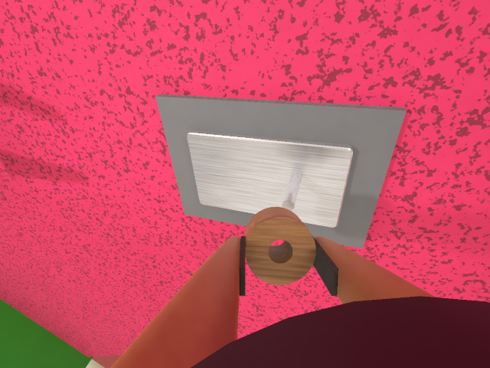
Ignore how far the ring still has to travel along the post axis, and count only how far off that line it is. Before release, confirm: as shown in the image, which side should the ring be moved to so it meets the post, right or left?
Right

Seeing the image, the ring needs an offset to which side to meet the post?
The right

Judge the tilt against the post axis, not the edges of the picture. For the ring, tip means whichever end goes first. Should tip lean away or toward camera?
toward

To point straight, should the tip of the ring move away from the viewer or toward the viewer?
toward

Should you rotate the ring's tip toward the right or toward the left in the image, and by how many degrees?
Toward the right, 12°

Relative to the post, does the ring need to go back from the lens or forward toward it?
Forward toward the lens, 8 mm.

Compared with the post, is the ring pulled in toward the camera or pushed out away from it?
Pushed out
